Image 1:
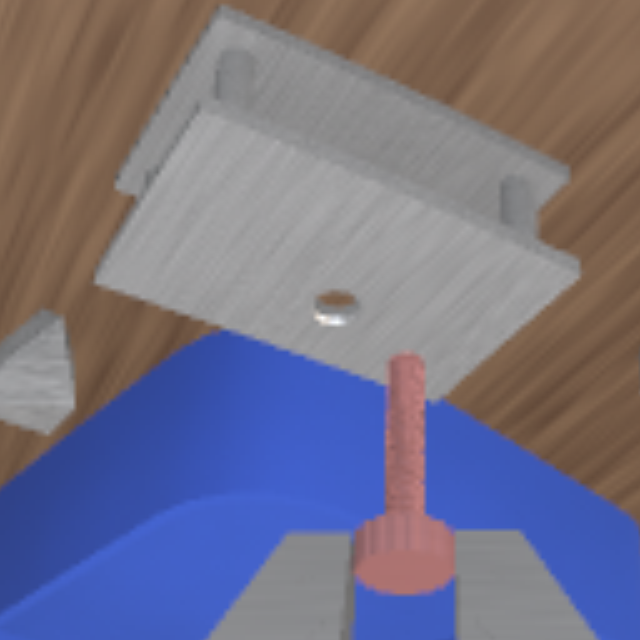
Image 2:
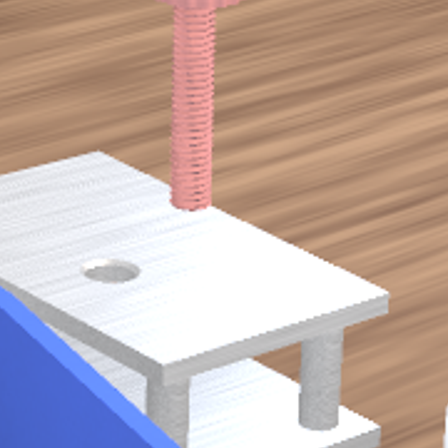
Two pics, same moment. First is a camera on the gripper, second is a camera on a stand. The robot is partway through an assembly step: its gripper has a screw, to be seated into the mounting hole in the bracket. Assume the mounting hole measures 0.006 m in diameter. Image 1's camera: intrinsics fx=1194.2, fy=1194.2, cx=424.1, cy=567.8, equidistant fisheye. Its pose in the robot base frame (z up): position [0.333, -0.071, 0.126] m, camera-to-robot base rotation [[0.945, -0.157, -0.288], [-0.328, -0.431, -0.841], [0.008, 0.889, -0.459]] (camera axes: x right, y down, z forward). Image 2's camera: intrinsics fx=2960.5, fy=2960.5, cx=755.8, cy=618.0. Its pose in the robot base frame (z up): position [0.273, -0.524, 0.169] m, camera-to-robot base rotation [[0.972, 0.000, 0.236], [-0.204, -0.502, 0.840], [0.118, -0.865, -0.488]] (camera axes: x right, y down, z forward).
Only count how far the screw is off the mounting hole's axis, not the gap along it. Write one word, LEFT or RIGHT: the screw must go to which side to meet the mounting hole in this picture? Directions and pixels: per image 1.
LEFT
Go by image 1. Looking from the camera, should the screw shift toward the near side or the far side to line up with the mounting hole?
Far side
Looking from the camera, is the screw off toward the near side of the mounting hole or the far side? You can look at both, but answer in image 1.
Near side
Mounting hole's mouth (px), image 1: (336, 308)
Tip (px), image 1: (405, 362)
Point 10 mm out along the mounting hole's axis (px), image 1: (333, 366)
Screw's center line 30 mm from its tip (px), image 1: (404, 566)
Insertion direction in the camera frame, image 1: [-0.01, -0.89, 0.46]
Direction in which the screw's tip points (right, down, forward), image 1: [0.00, -0.89, 0.46]
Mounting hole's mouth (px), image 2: (110, 270)
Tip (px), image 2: (190, 203)
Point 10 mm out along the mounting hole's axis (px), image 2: (111, 193)
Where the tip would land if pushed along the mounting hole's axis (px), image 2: (188, 281)
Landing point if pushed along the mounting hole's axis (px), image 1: (405, 304)
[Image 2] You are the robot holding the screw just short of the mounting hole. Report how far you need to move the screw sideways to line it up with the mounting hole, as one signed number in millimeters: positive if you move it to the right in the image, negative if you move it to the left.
-9.2 mm
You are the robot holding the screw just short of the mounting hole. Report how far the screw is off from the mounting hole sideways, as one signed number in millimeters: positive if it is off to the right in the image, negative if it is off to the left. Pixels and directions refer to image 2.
+9.2 mm
